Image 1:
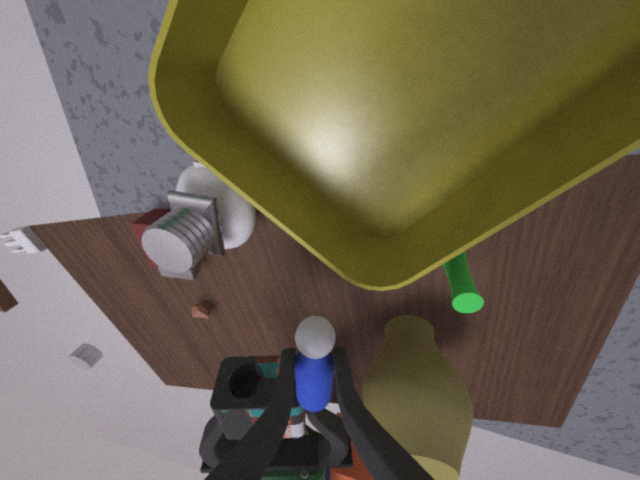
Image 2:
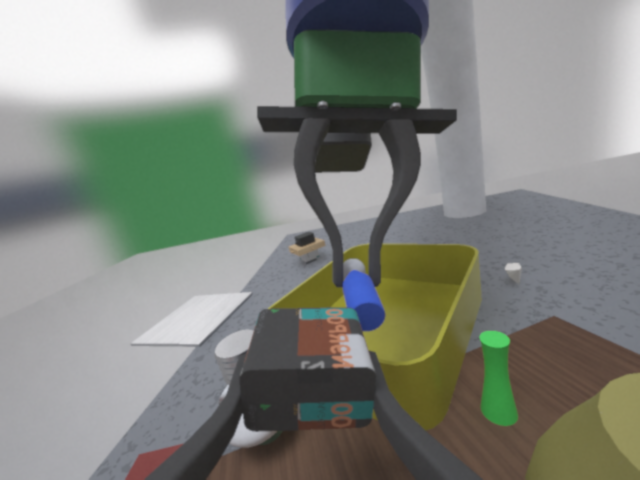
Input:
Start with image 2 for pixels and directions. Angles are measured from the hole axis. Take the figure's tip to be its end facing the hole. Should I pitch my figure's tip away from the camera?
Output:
No.
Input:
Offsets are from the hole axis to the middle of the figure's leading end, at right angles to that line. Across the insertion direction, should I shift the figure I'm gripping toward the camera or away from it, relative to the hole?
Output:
I should shift it away from the camera.
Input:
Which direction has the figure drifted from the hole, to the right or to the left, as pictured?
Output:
It has drifted to the right.
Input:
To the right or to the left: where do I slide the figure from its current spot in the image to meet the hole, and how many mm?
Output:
To the left, 30.4 mm
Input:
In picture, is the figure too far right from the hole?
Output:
Yes
